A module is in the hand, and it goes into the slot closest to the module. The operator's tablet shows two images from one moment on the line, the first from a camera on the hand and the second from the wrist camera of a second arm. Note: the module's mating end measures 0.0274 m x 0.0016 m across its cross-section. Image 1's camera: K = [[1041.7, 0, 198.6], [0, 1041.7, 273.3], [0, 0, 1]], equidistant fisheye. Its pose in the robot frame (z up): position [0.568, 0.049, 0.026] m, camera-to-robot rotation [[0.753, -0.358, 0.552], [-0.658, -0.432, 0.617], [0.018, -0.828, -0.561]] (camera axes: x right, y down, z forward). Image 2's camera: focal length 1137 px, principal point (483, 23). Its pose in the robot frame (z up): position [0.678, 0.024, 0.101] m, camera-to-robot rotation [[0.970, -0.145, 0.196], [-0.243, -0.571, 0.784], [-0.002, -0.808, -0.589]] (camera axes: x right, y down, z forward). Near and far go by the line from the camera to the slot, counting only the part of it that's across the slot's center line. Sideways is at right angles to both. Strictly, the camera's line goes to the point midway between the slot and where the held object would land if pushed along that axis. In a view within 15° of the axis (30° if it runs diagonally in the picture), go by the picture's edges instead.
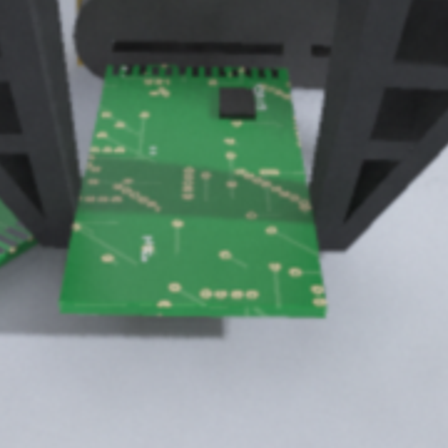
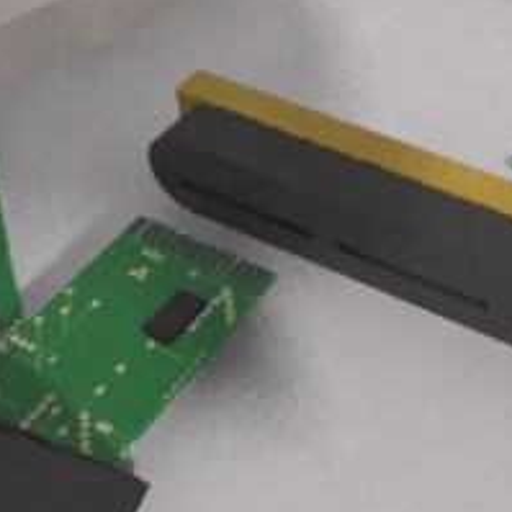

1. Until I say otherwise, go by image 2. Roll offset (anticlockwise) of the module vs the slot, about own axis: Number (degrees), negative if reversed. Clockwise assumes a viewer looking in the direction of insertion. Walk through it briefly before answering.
Across its leading end, its midline runs from (141, 217) to (276, 275)
Matched to the slot, that would run from (141, 217) to (276, 275)
So it's rolled about 0°
Final answer: 0

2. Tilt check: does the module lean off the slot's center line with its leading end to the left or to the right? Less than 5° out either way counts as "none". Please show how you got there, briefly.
Leading end at (207, 245)
30 mm back along its center line: (74, 384)
If it were straight, that would be at (74, 384)
The difference has a component of 0.1 px to the left
At about 6.97 px/mm, that's 0.1 / 6.97 = 0.0 mm
Its back end leans asin(0.0 / 30) = 0° that way
Final answer: none
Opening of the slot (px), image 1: (197, 47)
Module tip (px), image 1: (197, 71)
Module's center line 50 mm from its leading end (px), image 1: (194, 246)
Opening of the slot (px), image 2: (243, 207)
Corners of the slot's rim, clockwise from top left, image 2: (177, 176), (311, 231), (312, 240), (179, 185)
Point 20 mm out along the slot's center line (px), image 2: (165, 289)
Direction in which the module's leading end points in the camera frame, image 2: [0.46, -0.52, 0.72]
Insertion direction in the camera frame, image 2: [0.46, -0.52, 0.72]
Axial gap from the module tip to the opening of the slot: 9.7 mm
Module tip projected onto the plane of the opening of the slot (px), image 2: (243, 207)
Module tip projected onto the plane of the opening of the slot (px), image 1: (197, 47)
